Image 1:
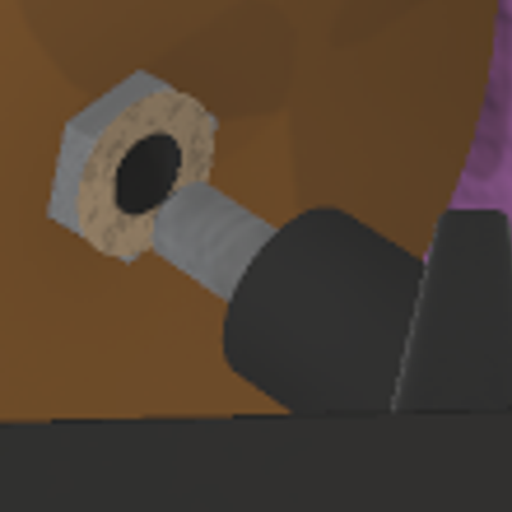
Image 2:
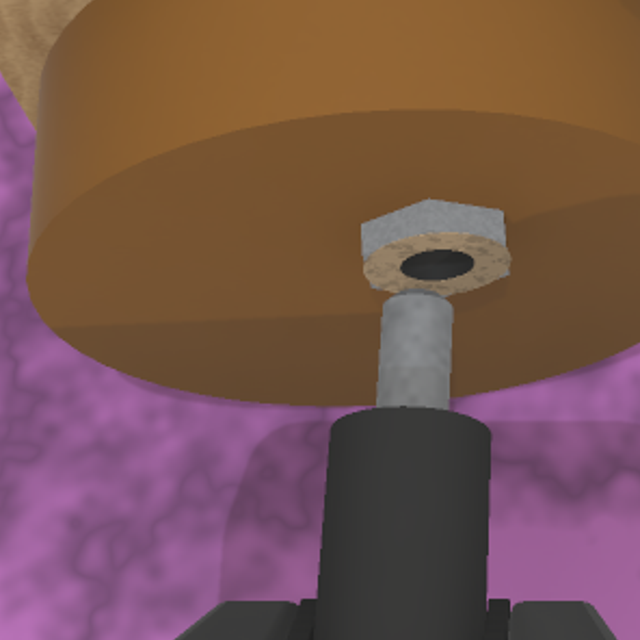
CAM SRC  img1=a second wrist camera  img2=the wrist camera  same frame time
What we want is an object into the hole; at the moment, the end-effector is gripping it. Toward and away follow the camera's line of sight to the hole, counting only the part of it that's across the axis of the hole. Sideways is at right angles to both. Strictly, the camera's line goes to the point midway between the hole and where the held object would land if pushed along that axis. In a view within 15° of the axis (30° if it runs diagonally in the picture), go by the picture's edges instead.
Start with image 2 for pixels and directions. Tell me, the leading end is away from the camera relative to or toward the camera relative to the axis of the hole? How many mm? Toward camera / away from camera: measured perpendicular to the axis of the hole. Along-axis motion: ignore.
0 mm
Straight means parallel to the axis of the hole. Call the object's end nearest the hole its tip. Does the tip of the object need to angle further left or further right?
Further left
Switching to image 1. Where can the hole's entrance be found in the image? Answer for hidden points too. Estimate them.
(147, 173)
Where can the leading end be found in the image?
(175, 213)
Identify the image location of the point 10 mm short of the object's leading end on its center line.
(280, 284)
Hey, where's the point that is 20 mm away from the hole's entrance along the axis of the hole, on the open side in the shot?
(359, 292)
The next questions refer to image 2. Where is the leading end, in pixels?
(418, 298)
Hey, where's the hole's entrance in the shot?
(437, 265)
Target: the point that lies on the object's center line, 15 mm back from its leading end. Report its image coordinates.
(408, 485)
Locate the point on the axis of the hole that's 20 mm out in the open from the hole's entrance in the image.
(454, 512)
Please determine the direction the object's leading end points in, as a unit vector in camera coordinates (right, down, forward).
[0.00, -0.87, 0.49]
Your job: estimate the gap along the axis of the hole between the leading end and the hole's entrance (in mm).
3
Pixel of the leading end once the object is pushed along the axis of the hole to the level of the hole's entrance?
(416, 264)
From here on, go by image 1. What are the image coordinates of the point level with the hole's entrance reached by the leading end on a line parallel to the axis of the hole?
(146, 196)
